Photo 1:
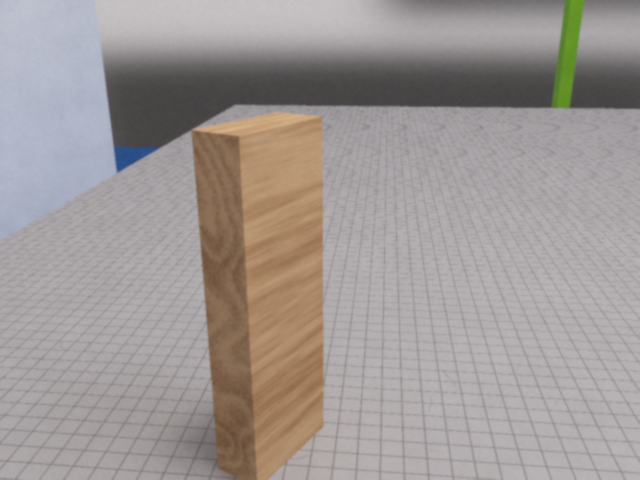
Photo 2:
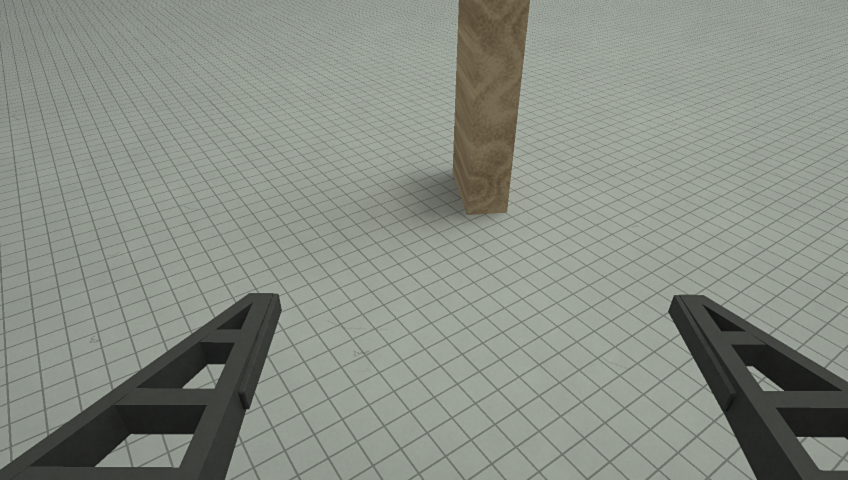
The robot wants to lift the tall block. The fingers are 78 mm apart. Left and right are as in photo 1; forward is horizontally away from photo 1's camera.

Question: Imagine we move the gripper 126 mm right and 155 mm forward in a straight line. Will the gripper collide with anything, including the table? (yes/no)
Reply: yes
